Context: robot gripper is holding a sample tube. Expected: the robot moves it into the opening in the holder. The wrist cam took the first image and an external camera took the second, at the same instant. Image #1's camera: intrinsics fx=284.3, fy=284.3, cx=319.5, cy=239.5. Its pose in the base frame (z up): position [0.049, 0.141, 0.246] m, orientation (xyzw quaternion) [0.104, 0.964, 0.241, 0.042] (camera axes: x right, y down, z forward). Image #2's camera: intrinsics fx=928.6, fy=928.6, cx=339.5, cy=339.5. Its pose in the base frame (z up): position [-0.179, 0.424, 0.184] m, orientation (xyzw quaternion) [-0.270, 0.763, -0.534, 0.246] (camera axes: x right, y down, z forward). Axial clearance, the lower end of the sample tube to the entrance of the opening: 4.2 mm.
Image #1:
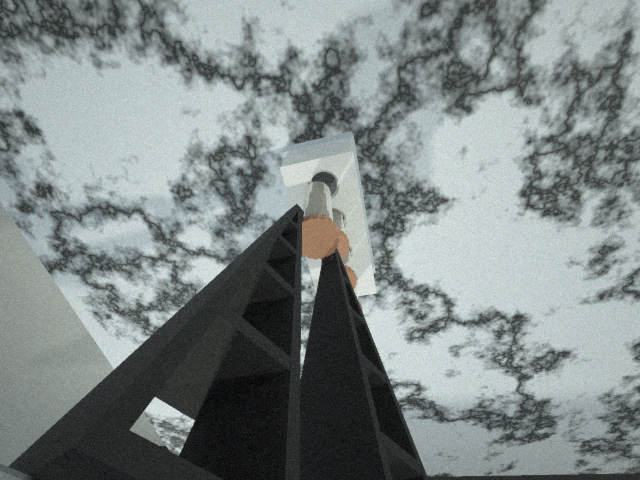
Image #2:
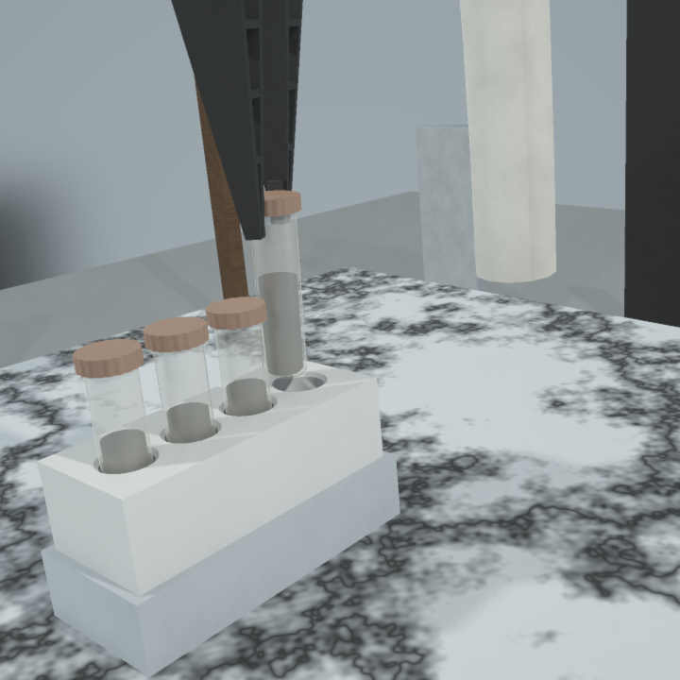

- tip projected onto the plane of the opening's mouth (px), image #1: [317, 191]
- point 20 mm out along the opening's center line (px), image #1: [322, 196]
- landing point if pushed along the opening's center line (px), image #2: [286, 381]
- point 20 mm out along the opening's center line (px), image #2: [294, 331]

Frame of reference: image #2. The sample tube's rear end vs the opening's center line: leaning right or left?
right

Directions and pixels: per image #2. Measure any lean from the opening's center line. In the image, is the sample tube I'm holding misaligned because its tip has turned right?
No
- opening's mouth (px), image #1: [323, 185]
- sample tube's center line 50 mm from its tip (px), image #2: [275, 243]
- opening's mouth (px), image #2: [299, 381]
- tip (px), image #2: [285, 371]
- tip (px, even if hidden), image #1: [317, 193]
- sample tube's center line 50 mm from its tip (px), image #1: [316, 223]

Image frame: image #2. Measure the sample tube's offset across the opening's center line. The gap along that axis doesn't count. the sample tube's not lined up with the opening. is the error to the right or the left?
to the left

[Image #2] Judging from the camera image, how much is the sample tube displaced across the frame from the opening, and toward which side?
5 mm toward the left

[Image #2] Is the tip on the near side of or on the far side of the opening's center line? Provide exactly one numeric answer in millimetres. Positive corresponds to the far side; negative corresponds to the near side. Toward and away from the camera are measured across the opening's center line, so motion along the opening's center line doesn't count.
1

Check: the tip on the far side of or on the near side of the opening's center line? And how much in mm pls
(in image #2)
far side, 1 mm

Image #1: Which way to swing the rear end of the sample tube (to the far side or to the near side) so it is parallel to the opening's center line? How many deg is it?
far side, 1 degree
